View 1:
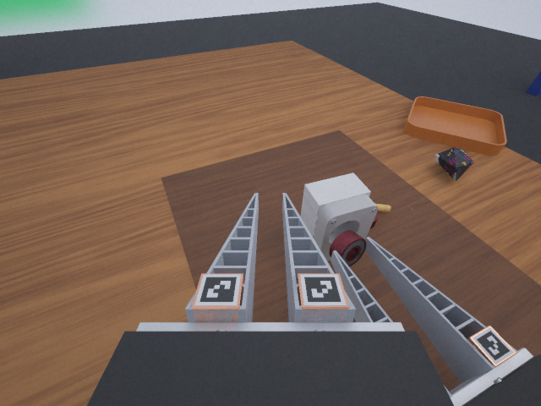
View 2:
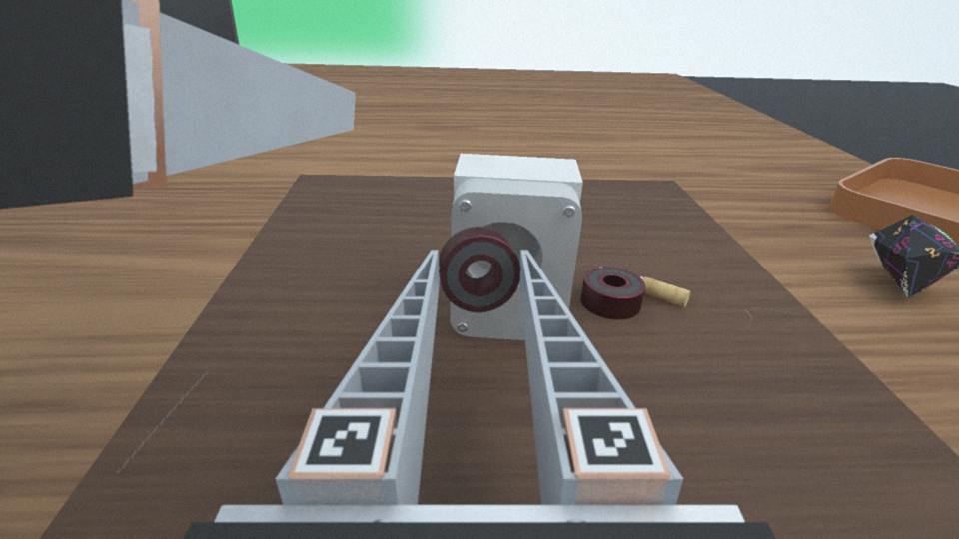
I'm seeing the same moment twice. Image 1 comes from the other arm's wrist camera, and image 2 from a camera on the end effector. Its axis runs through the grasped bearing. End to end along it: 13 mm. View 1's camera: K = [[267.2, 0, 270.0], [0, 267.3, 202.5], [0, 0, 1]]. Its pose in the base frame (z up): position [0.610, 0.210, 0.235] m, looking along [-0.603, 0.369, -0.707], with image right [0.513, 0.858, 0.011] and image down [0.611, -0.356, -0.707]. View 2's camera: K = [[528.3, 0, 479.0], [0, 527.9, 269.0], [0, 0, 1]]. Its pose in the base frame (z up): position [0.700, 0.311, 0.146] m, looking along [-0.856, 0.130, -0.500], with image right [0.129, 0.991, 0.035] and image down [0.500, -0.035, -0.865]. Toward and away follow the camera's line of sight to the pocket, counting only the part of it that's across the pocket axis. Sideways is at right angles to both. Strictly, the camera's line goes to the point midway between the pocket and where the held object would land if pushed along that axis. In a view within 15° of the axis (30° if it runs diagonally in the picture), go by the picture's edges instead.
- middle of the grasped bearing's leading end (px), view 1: [342, 244]
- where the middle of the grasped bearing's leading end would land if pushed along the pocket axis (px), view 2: [478, 248]
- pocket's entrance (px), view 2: [503, 257]
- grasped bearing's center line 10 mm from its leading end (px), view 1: [350, 251]

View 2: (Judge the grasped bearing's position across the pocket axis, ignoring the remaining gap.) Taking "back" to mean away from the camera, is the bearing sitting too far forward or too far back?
too far forward

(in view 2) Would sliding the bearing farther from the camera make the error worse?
No
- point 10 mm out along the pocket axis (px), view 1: [350, 241]
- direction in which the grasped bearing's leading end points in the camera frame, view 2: [-0.12, -0.32, 0.94]
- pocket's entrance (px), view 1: [344, 232]

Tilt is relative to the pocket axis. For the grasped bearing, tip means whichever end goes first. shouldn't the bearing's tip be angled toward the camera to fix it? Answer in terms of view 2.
yes

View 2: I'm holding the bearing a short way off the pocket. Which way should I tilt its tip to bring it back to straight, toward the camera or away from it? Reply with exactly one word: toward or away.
toward
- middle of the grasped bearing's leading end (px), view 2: [476, 264]
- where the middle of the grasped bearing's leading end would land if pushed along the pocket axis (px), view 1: [335, 233]

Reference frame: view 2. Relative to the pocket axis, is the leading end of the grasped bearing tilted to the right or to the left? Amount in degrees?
left, 10°

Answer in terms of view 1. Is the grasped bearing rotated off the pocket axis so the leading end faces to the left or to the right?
left

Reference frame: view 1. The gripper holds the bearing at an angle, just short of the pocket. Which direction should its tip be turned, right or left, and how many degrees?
Right, 14 degrees

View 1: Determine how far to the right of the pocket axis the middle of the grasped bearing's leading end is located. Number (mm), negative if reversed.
-7.0

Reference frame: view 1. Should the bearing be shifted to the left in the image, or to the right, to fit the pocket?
It should be shifted to the right.
